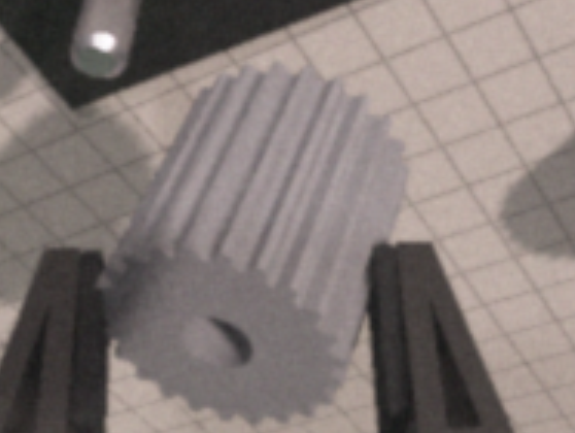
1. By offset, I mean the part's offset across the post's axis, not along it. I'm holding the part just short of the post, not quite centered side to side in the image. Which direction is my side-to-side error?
Rightward.

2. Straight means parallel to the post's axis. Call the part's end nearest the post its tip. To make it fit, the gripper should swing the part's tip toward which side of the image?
Left

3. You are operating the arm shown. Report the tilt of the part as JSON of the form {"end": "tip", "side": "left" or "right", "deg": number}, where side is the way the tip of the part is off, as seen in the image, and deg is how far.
{"end": "tip", "side": "right", "deg": 13}
